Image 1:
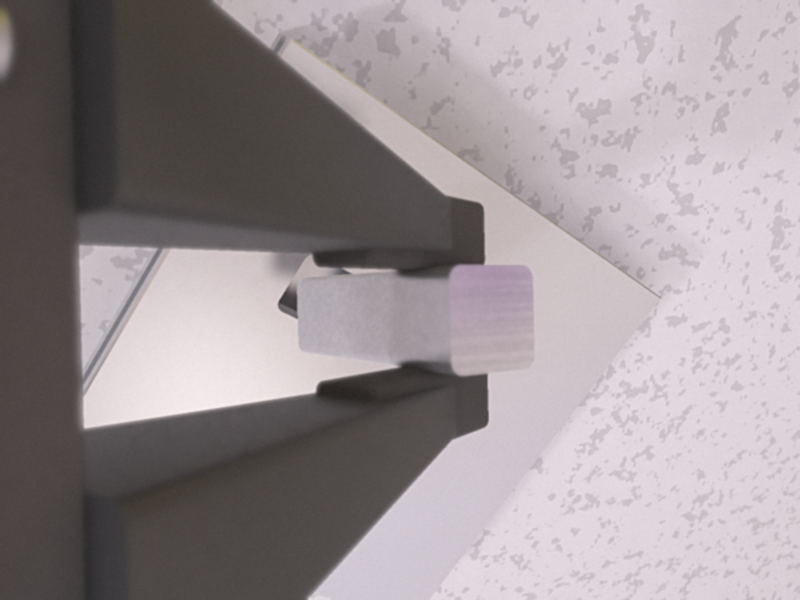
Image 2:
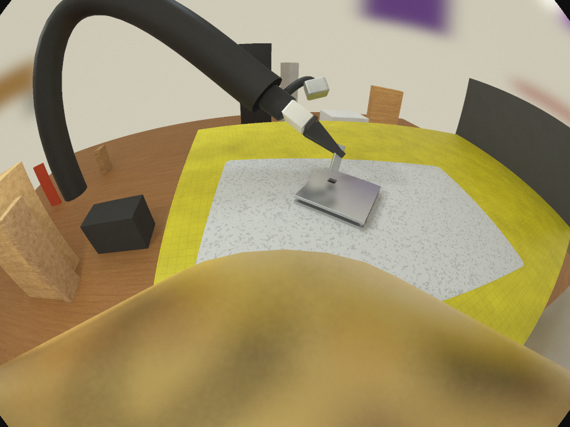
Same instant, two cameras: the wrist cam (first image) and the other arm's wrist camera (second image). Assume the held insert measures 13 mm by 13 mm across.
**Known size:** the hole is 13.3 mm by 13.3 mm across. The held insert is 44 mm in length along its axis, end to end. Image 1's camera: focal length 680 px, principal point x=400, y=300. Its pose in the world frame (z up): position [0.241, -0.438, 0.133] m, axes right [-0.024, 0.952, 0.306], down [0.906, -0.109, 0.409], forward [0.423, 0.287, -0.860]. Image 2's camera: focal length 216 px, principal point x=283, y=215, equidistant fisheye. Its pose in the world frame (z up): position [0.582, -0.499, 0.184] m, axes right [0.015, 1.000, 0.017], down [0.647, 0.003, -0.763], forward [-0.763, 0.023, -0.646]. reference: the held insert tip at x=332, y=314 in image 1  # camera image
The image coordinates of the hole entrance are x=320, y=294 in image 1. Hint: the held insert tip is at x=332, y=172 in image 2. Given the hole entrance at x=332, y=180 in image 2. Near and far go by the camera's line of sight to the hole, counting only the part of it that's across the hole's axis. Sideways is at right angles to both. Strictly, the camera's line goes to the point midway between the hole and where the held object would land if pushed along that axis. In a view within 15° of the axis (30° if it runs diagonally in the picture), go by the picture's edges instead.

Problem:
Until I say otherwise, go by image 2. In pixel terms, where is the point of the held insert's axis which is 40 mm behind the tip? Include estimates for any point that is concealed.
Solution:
x=340, y=147

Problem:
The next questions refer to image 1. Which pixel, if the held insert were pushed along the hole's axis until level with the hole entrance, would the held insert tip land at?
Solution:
x=316, y=283

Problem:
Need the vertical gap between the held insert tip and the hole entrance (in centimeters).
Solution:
1.39 cm

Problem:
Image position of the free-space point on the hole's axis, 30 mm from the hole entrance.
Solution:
x=359, y=371

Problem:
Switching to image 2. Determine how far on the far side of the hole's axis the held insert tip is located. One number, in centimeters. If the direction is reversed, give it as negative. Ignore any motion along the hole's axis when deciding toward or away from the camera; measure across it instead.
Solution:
0.20

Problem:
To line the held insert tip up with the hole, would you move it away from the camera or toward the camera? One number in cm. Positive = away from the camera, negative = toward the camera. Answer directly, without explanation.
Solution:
-0.20

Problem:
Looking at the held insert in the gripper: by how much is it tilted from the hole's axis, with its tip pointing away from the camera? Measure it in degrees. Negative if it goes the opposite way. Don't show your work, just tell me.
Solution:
-26

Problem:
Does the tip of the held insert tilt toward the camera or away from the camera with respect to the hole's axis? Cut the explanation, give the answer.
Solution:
Toward

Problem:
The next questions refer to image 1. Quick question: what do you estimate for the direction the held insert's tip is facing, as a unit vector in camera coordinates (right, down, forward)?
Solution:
[-0.53, 0.01, 0.85]

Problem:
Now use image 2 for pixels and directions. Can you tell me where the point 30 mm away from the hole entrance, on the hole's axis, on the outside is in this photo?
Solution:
x=335, y=163

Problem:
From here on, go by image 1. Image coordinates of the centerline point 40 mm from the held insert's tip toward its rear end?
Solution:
x=472, y=318

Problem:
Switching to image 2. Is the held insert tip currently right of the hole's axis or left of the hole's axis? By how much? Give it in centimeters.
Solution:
Left, 0.15 cm

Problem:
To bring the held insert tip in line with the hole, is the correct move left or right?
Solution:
Right

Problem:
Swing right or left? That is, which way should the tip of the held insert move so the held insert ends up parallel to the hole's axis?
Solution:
Right

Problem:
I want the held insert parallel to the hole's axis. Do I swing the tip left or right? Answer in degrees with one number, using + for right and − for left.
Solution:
8

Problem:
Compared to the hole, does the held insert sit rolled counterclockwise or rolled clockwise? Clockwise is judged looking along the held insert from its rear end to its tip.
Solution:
Counterclockwise

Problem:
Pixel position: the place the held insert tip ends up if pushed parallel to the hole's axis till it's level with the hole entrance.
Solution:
x=331, y=179

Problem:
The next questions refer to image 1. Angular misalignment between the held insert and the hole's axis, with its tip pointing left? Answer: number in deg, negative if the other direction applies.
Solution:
23
